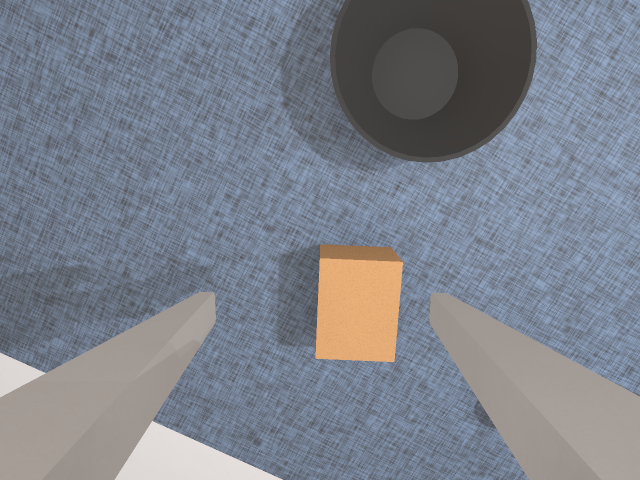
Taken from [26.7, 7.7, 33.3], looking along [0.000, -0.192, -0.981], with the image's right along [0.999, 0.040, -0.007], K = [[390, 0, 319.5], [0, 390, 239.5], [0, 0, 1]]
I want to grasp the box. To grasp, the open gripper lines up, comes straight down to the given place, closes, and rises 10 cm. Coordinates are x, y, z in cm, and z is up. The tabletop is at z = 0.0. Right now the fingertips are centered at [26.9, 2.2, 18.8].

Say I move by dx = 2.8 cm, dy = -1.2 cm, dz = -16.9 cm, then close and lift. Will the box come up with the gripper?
Yes

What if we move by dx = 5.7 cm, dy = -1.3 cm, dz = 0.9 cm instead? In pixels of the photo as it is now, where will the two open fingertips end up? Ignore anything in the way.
[360, 353] and [586, 354]

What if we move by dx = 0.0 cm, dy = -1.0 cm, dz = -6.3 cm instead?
[246, 282] and [397, 283]

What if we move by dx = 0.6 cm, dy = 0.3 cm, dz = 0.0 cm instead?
[230, 299] and [446, 300]

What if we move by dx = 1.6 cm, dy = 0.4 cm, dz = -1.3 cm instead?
[261, 287] and [461, 288]

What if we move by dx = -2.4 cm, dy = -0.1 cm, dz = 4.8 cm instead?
[77, 369] and [388, 370]

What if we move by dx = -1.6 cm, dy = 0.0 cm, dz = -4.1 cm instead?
[205, 275] and [374, 275]

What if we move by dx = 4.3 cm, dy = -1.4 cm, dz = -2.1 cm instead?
[323, 322] and [510, 323]

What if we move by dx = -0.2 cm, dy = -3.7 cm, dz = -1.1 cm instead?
[219, 376] and [411, 377]
